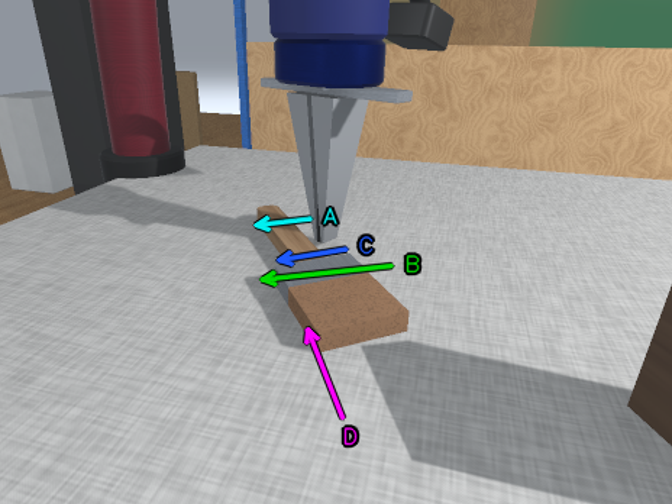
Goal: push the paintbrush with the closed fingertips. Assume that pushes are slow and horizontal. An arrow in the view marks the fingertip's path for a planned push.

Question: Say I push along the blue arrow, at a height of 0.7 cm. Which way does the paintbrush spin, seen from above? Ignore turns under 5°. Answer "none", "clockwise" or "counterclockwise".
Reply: counterclockwise
